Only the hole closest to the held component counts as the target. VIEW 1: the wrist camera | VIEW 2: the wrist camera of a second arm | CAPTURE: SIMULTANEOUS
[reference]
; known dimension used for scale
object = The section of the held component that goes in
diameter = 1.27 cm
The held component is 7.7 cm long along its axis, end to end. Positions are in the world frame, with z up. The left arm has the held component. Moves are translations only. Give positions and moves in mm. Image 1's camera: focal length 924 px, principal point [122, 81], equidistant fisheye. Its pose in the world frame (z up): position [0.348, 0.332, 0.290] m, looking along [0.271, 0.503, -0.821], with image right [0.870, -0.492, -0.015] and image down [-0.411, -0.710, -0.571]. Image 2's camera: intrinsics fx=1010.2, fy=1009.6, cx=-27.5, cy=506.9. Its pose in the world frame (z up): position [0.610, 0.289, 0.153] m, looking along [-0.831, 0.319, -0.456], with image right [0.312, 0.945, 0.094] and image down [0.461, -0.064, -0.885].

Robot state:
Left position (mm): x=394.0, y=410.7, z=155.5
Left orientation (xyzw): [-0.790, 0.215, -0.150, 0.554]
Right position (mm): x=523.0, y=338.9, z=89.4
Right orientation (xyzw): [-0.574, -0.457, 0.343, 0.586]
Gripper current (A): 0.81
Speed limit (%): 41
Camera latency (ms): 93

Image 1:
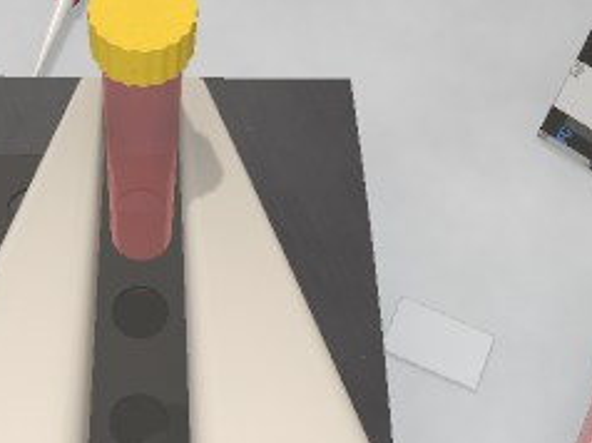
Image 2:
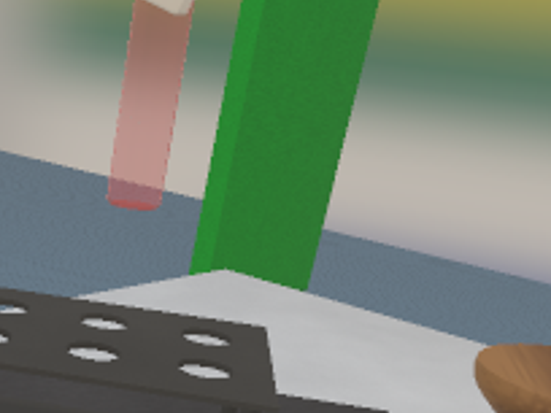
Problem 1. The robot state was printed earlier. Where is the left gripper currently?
x=394.0, y=410.7, z=155.5
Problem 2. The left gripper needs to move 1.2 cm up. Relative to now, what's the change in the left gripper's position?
x=0.0, y=0.0, z=12.0
